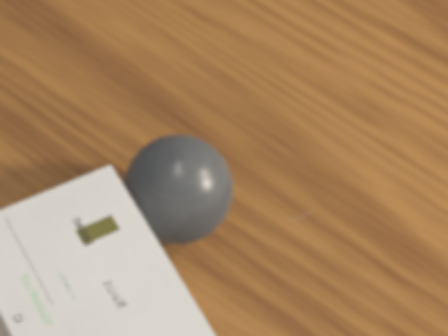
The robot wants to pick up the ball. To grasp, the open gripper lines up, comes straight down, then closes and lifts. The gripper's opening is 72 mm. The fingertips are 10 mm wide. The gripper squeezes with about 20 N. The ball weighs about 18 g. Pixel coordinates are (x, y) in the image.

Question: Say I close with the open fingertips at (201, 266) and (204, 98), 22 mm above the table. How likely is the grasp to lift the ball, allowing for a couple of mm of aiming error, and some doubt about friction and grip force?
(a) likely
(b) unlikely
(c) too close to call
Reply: a
